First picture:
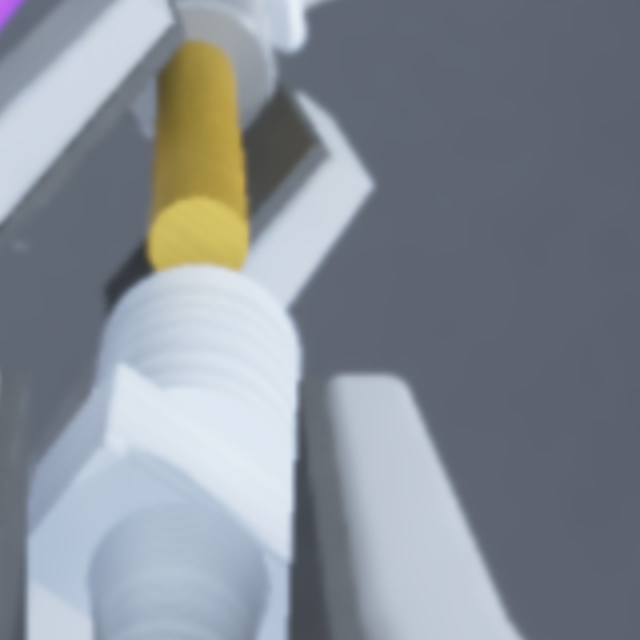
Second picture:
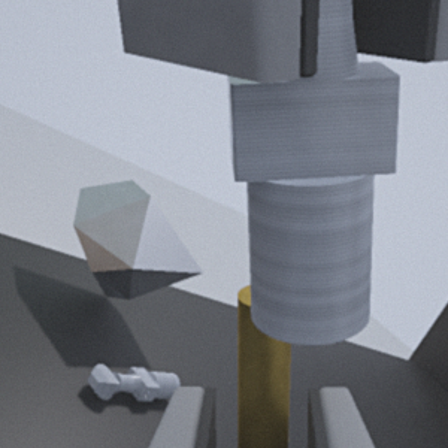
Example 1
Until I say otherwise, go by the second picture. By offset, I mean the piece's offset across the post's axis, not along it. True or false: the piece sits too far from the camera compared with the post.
False
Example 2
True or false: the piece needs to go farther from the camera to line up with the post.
True
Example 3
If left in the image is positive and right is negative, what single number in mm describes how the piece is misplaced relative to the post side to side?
-6 mm
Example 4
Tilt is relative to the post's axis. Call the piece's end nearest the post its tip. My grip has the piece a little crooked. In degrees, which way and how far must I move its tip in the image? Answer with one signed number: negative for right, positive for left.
2°
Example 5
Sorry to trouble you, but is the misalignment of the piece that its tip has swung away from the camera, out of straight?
Yes
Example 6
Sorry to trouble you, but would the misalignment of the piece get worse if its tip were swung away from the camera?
Yes
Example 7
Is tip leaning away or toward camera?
away
